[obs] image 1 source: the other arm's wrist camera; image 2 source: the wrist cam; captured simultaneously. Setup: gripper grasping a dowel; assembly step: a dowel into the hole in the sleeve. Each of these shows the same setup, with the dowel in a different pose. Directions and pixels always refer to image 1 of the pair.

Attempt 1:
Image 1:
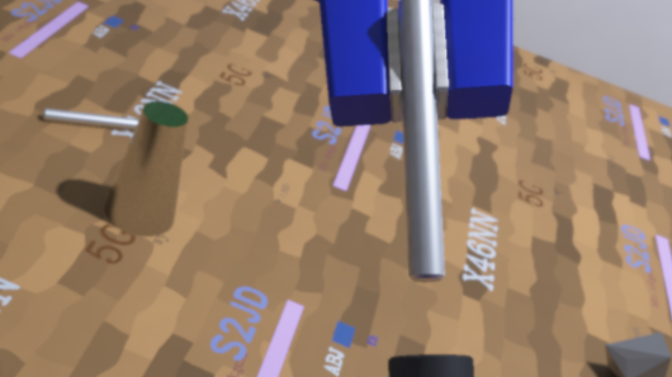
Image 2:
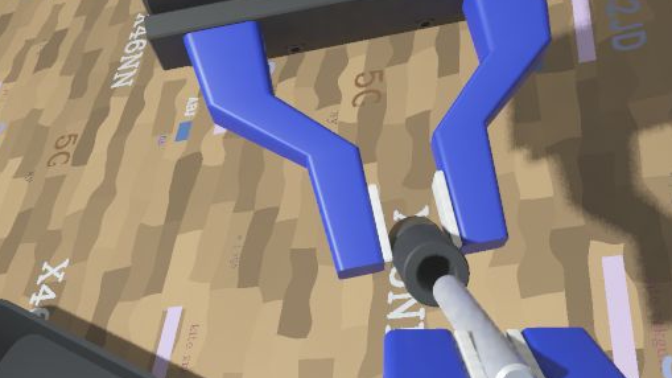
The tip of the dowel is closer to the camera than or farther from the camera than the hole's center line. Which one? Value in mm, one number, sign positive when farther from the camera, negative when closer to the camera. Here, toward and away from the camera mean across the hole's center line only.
0.0
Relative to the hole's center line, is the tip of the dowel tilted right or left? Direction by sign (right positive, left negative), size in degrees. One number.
0
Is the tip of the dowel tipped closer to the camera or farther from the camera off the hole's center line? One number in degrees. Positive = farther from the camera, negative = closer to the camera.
0
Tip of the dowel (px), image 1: [426, 280]
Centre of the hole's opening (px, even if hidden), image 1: [430, 357]
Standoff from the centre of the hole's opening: 11.6 mm

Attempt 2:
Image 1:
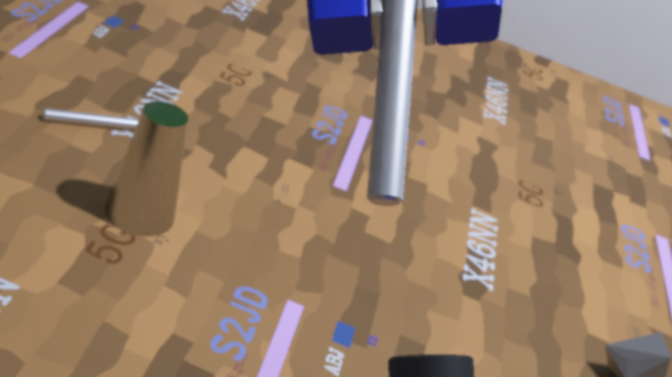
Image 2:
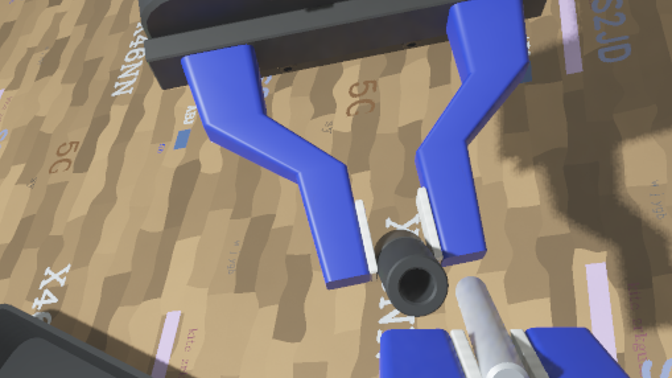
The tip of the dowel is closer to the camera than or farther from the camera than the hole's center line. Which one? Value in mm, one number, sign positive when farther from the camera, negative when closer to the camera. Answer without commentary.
-4.8
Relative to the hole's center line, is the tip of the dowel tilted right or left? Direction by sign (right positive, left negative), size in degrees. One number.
-6
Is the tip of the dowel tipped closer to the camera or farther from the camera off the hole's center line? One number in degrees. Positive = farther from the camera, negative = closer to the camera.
0
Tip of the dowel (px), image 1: [384, 202]
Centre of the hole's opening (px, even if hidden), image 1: [430, 357]
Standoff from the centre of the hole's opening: 22.9 mm

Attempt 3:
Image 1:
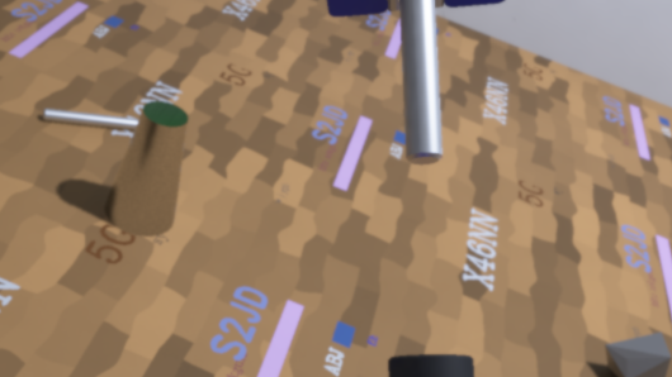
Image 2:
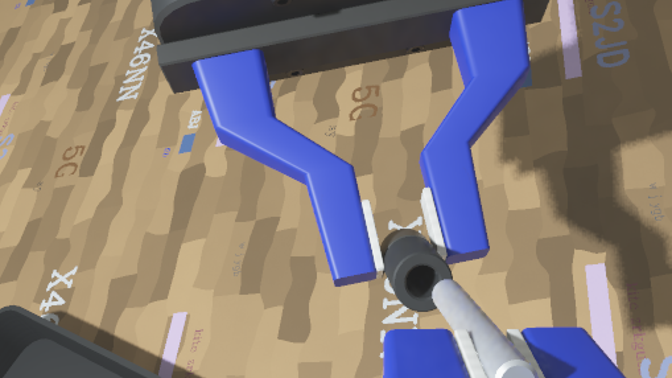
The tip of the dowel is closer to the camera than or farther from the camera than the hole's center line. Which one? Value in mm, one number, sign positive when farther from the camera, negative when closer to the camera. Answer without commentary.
-4.9
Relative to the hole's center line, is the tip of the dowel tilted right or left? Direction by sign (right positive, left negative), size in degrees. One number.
0
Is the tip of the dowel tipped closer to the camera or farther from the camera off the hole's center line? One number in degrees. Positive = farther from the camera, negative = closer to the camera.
1
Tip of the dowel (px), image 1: [424, 160]
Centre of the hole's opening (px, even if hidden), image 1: [430, 357]
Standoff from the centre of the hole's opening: 29.1 mm

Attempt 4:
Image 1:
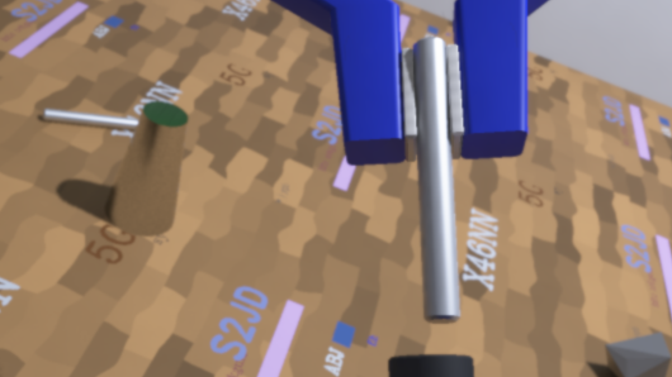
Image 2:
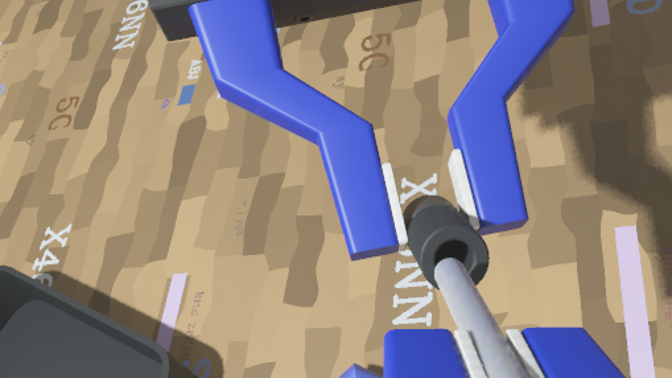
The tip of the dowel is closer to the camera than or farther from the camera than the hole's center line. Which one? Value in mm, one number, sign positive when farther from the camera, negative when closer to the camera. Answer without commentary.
0.7
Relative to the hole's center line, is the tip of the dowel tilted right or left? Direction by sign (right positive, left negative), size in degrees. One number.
0
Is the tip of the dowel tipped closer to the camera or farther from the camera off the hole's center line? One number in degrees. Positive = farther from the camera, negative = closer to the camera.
-4
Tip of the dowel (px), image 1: [442, 321]
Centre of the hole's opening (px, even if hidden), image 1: [430, 357]
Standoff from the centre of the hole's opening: 5.4 mm

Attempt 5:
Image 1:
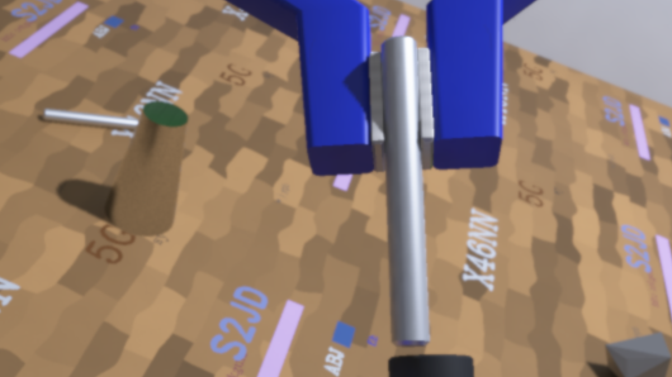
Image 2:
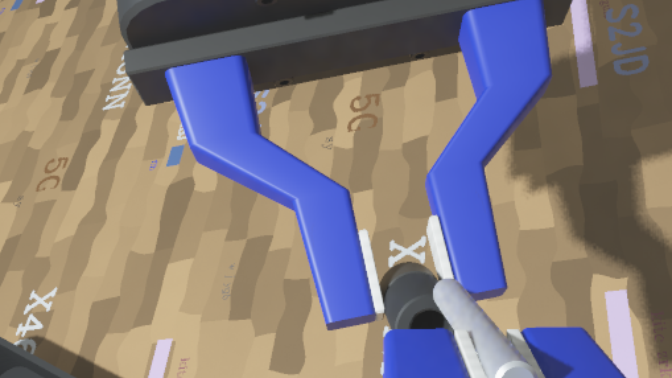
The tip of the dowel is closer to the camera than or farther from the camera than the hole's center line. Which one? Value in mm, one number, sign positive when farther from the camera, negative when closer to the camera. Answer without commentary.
-6.8
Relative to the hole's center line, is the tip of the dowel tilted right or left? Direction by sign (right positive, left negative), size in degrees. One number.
0
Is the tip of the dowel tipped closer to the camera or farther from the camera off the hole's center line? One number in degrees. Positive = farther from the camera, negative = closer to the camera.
0
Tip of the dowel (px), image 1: [410, 345]
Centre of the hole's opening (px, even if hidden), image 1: [430, 357]
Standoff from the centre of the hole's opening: 1.2 mm

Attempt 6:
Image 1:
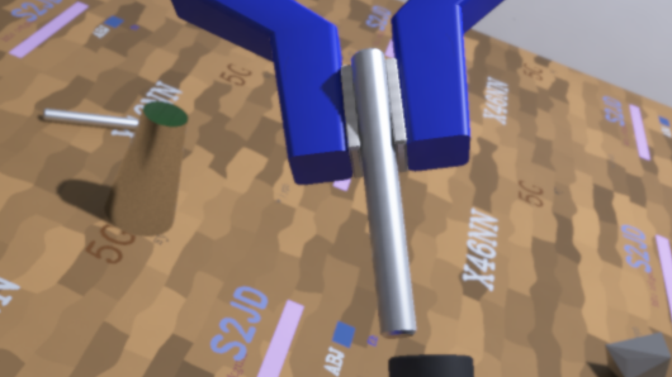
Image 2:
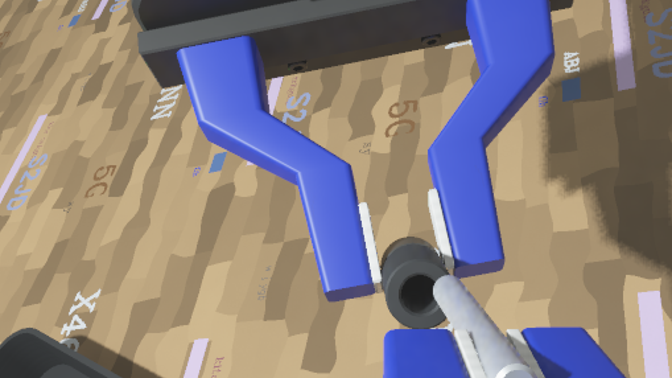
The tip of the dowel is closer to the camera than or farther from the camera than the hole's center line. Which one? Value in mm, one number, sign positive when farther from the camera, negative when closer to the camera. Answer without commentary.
-1.5
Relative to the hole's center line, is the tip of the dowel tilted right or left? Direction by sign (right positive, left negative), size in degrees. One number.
4
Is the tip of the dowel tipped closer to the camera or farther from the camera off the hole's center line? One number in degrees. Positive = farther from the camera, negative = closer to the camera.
-3
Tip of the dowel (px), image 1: [398, 336]
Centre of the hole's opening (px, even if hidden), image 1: [430, 357]
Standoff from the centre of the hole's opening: 3.0 mm
